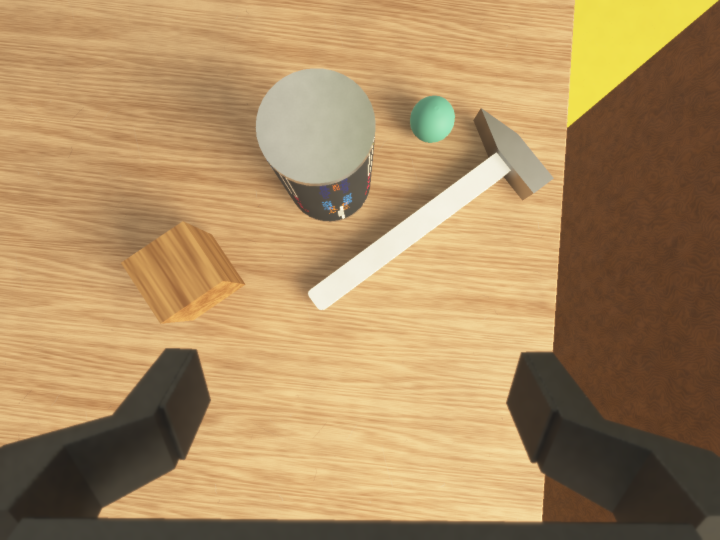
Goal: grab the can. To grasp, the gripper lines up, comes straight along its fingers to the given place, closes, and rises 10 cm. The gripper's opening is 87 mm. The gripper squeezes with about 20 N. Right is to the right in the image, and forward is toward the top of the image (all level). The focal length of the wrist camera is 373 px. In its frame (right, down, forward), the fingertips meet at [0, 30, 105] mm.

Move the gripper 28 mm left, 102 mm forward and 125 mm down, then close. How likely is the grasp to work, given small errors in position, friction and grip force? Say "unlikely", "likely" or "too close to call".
too close to call
